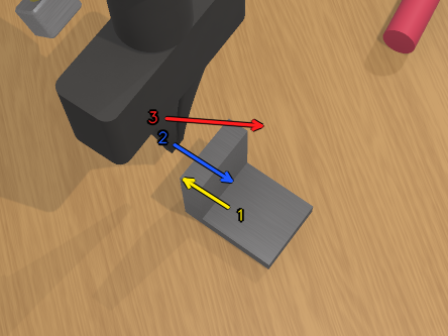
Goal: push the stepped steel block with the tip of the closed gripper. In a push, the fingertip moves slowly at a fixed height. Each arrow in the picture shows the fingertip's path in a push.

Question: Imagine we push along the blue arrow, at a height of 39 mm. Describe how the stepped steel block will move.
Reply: It slides along with almost no turn.
